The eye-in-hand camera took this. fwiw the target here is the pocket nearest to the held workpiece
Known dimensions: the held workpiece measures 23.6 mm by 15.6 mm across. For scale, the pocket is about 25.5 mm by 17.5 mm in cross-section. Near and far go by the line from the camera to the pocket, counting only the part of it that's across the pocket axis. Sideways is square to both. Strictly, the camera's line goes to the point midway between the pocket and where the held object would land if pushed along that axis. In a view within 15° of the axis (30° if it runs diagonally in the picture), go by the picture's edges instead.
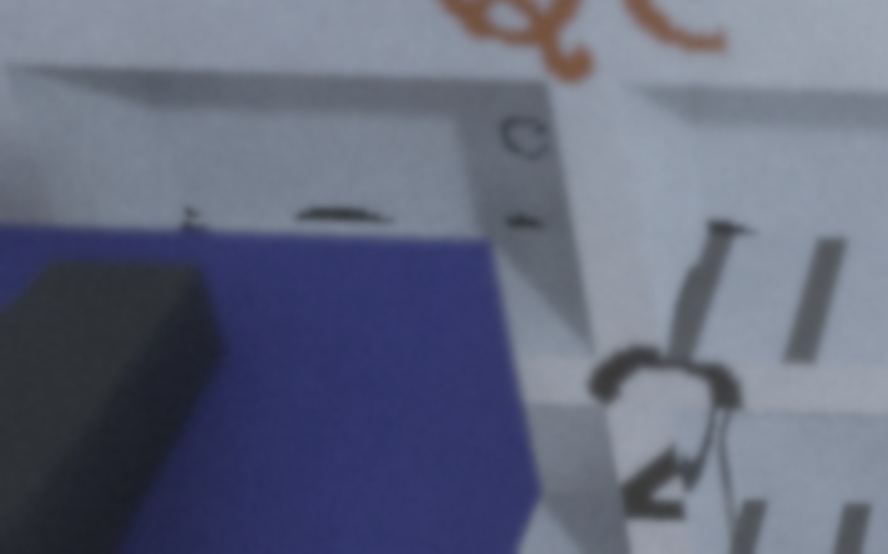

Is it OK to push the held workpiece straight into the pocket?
Not yet. Move the held workpiece 1.4 mm left. Then slide it straight in.
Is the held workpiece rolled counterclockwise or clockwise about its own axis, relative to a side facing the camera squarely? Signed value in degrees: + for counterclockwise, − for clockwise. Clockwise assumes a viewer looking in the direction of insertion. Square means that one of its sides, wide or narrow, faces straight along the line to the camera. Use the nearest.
33
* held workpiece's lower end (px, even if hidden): (266, 350)
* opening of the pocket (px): (312, 217)
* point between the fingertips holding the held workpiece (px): (210, 472)
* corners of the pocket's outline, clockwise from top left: (2, 63), (548, 80), (597, 358), (98, 341)
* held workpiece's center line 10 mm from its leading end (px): (160, 527)
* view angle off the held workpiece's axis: 50 deg
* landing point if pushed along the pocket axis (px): (334, 237)
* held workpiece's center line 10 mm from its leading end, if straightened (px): (160, 527)
